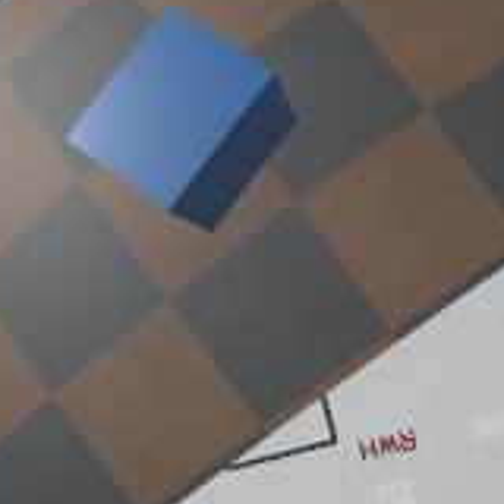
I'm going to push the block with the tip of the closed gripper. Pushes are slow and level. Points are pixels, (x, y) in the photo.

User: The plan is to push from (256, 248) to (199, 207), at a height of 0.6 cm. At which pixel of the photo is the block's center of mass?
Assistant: (191, 127)

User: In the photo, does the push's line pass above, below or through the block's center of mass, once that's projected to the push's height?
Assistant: Below it

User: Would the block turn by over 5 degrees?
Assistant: Yes.
